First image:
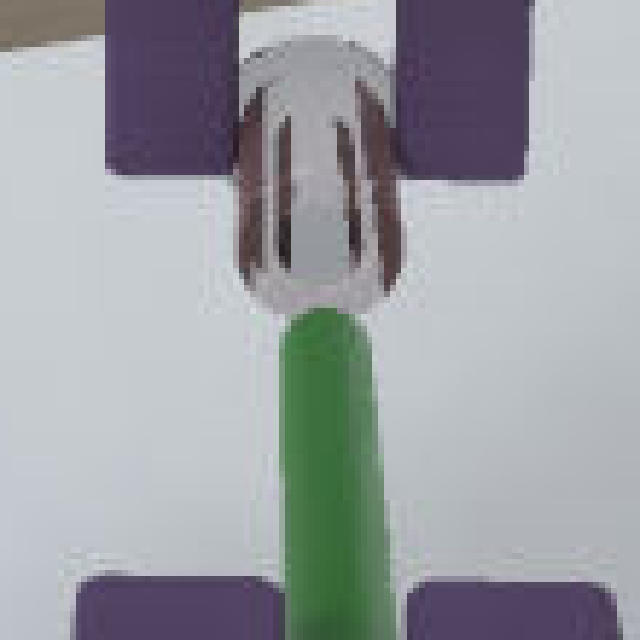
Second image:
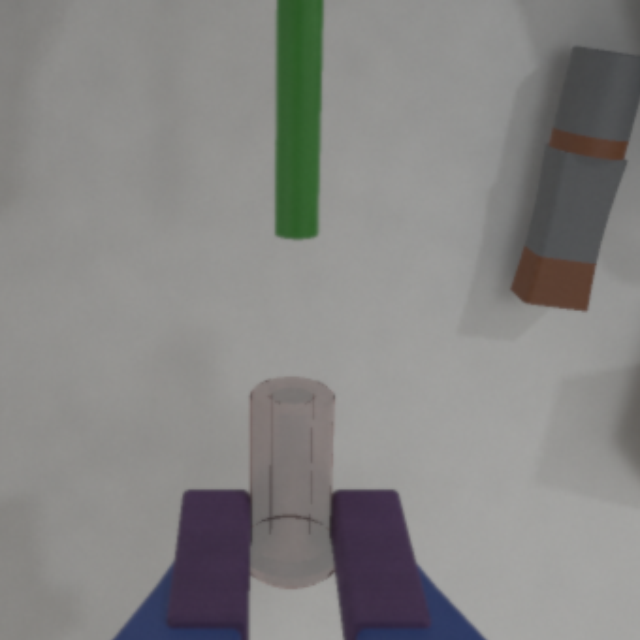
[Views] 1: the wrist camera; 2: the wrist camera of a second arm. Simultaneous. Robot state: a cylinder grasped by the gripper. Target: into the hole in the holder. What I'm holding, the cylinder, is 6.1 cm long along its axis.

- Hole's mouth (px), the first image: [320, 248]
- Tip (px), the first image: [325, 351]
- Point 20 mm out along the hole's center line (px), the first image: [327, 381]
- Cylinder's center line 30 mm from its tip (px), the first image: [339, 621]
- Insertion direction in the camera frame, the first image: [0.01, -0.27, 0.96]
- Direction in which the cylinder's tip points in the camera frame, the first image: [0.01, -0.27, 0.96]
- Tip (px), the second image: [296, 233]
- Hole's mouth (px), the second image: [292, 392]
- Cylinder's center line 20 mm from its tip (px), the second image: [299, 49]
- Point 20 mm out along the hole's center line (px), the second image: [294, 232]
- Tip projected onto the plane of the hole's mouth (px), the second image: [294, 399]
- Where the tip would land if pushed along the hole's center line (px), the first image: [318, 219]

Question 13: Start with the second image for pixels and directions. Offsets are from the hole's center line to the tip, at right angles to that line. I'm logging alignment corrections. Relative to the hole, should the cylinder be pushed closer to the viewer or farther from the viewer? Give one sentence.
It should be pushed farther from the viewer.

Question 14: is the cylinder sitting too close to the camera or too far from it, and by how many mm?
too close to the camera, 2 mm

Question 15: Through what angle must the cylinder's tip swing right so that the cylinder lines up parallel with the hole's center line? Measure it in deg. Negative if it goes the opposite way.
0
